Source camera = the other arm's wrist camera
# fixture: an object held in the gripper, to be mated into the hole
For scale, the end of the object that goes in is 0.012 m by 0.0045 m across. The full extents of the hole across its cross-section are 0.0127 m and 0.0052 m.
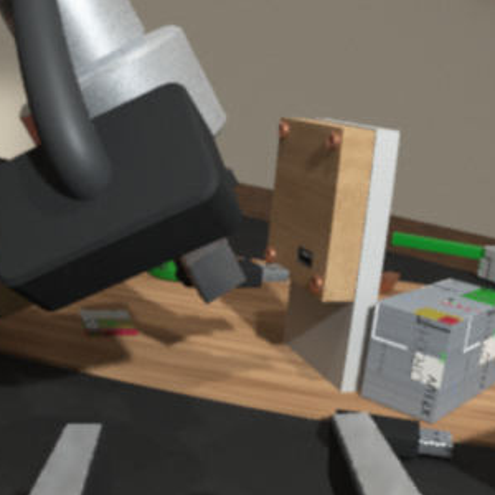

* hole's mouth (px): (305, 257)
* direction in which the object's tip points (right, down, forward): [0.94, 0.01, 0.34]
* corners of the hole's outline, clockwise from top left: (299, 247), (312, 254), (311, 267), (298, 259)

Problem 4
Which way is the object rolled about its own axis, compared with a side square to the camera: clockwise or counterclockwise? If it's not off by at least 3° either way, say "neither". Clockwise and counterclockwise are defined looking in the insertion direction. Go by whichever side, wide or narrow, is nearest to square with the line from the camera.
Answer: clockwise
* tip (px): (282, 272)
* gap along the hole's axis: 9.2 mm
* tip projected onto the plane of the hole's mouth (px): (303, 272)

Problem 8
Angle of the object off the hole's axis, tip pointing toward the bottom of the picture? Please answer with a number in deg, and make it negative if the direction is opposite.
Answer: 0.0
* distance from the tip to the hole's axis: 6.6 mm
